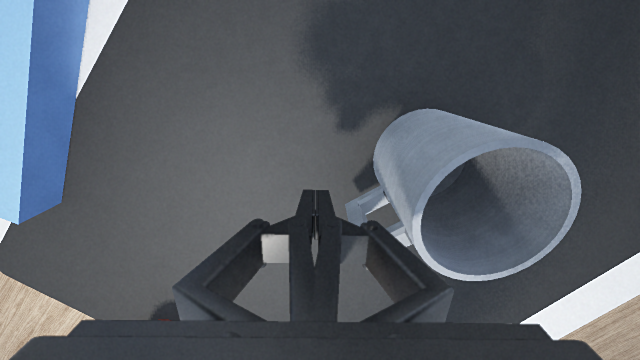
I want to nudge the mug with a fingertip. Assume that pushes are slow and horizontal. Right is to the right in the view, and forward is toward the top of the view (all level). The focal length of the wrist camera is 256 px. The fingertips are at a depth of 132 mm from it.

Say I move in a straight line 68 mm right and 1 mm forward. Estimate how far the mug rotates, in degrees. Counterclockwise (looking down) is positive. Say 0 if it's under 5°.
0

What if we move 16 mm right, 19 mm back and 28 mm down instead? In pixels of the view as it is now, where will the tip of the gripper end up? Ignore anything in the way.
[341, 207]

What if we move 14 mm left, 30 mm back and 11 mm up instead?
[288, 261]

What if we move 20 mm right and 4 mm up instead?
[355, 204]

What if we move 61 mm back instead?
[316, 290]

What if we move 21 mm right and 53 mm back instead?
[351, 279]

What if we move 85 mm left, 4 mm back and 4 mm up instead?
[148, 212]
